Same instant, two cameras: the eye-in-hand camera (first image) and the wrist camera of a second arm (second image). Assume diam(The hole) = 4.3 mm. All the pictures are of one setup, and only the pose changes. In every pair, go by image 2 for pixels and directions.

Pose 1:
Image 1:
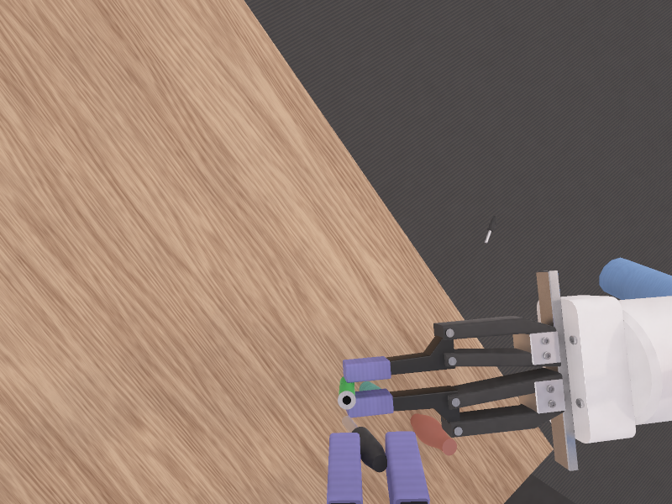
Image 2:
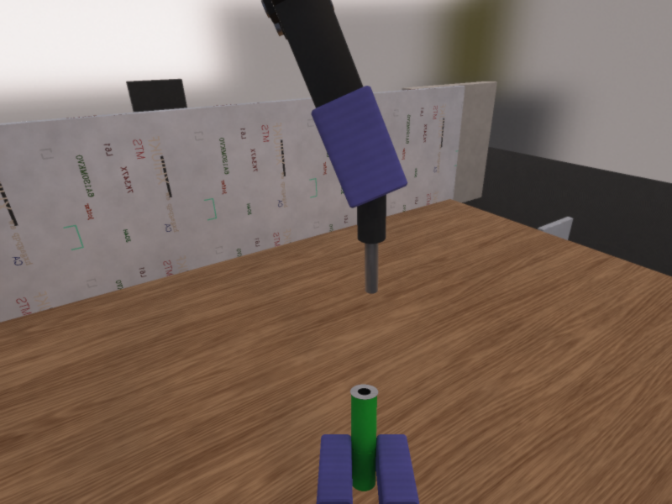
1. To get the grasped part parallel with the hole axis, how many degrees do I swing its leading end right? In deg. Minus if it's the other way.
-0.7
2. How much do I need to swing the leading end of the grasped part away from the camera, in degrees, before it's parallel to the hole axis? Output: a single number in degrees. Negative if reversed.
-16.5
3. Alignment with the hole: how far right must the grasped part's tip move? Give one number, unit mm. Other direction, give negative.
-1.9
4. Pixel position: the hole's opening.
[364, 391]
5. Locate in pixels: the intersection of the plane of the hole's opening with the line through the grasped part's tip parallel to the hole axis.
[370, 391]
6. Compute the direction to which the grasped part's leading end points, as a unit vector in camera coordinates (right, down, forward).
[0.03, 0.89, 0.46]

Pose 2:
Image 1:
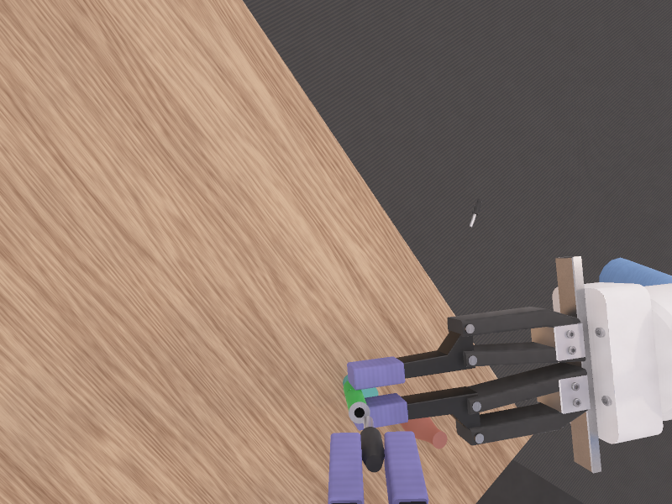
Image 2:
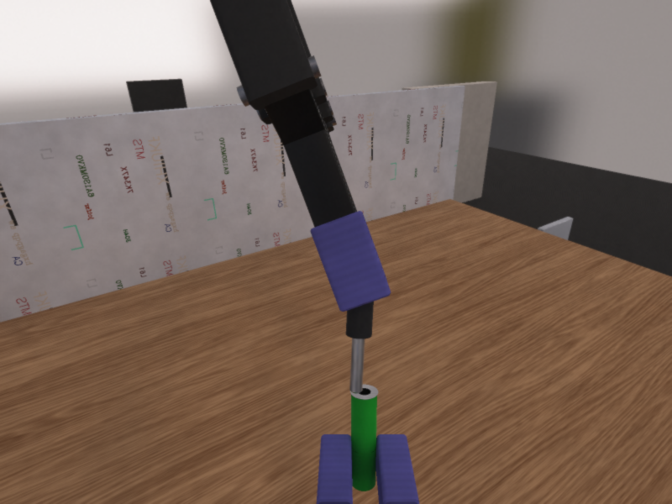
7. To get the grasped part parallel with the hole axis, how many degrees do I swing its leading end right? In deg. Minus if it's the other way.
2.5
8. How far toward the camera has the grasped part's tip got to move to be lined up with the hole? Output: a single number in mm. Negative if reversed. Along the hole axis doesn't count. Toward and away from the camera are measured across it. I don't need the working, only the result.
-3.2
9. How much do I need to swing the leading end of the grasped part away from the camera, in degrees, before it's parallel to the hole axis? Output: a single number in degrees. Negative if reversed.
5.1
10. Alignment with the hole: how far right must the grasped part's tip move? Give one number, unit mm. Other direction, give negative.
2.6
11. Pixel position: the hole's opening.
[364, 391]
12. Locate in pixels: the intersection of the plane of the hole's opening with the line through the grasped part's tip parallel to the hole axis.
[355, 397]
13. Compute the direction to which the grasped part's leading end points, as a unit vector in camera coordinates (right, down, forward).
[-0.05, 0.99, 0.10]

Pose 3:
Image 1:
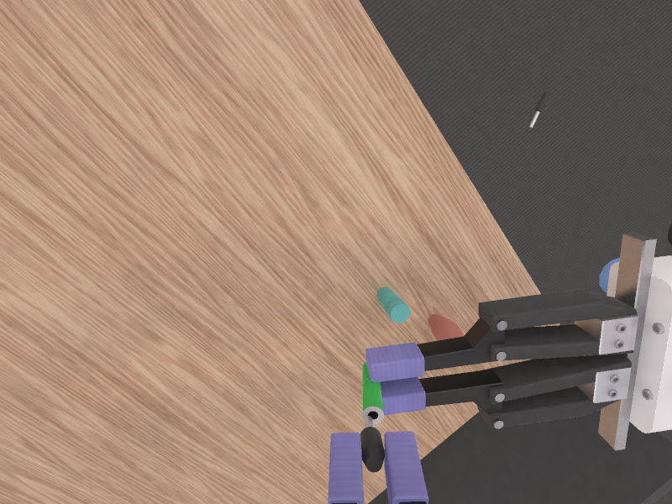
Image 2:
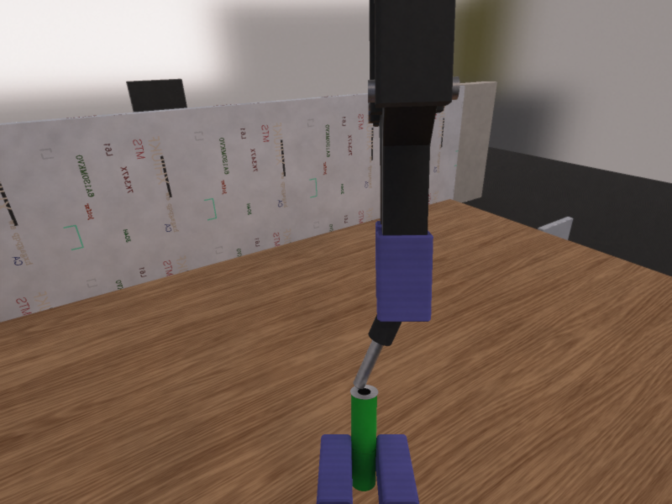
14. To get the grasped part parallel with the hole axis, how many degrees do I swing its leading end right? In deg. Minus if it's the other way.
21.8
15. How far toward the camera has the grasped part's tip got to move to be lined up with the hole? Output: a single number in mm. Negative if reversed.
2.1
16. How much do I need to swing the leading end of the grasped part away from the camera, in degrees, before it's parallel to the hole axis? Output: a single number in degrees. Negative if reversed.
-2.3
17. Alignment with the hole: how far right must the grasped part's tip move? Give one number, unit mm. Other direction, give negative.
2.0
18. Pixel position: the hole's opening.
[364, 391]
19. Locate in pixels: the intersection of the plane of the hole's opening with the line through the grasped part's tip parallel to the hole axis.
[358, 388]
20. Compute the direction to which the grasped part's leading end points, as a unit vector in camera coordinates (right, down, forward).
[-0.37, 0.90, 0.23]

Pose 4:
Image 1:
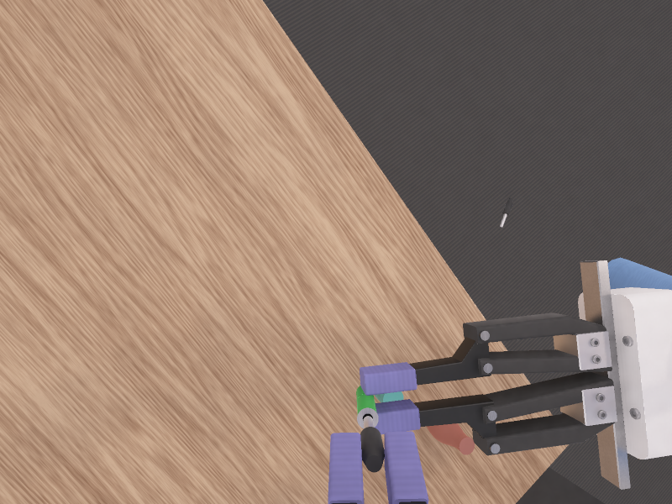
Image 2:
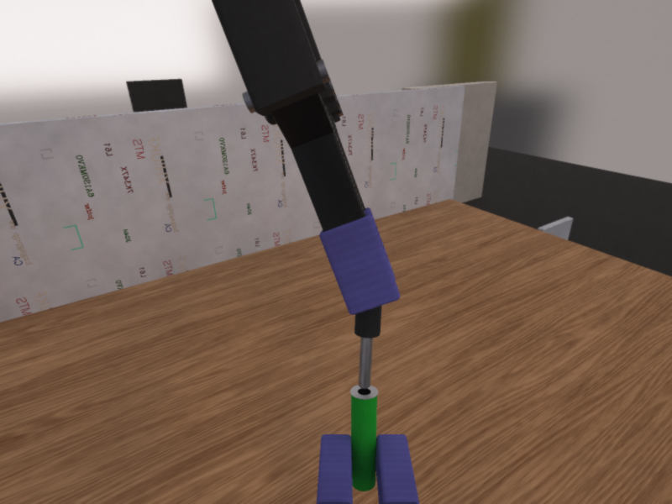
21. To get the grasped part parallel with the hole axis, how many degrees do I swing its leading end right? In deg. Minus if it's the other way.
2.4
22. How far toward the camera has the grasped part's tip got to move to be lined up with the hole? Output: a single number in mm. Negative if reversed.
0.0
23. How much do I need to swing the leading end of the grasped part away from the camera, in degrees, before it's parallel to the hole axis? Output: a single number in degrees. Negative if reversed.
0.0
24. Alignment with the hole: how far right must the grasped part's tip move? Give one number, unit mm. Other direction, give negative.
0.0
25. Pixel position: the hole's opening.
[364, 391]
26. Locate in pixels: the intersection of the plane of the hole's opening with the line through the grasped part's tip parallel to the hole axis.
[364, 391]
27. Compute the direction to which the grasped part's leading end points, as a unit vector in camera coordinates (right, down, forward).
[-0.04, 0.98, 0.19]

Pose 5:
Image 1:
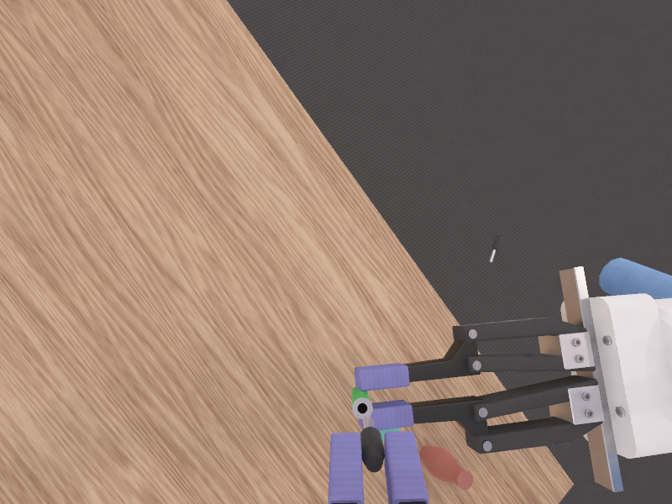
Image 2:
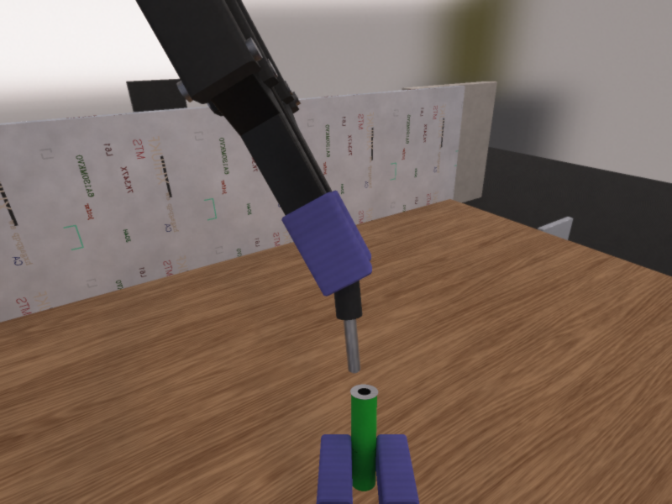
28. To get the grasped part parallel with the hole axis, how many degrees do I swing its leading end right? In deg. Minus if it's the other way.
-5.3
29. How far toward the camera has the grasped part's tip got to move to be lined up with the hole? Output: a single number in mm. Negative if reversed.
-1.8
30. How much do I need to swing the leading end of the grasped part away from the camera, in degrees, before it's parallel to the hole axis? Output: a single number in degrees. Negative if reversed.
1.0
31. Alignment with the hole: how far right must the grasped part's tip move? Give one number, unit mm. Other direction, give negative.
3.1
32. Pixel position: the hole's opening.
[364, 391]
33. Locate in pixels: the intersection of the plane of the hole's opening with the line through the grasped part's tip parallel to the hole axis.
[354, 394]
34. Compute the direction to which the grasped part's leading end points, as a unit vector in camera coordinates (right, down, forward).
[0.09, 0.98, 0.17]

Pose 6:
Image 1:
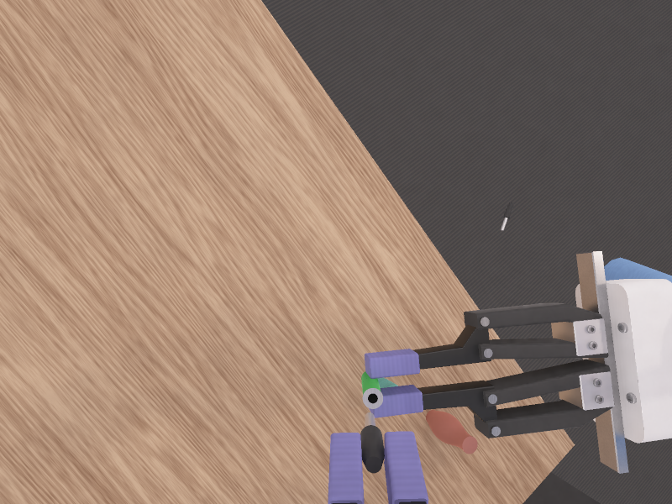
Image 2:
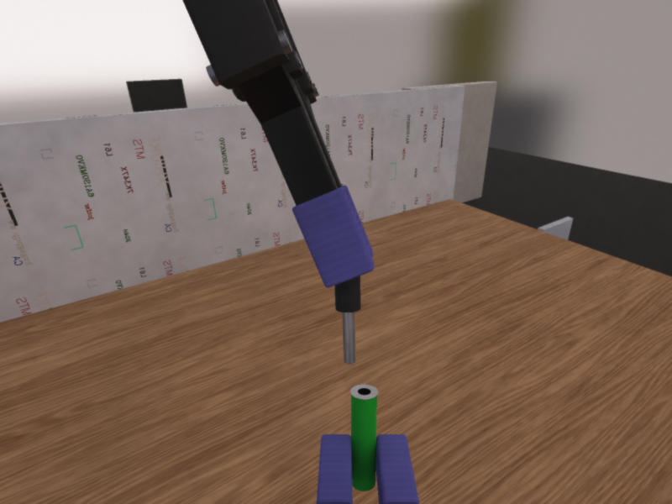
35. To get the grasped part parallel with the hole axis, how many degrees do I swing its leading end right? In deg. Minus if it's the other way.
-1.9
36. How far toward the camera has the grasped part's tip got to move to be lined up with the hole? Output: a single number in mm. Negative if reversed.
2.1
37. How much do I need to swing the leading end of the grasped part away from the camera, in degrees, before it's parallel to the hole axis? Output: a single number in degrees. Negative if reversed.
0.9
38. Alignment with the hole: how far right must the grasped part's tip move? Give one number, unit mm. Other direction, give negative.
4.6
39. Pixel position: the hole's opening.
[364, 391]
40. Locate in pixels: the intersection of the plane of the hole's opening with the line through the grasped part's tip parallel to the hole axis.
[349, 387]
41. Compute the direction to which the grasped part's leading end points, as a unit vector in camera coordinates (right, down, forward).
[0.03, 0.98, 0.17]
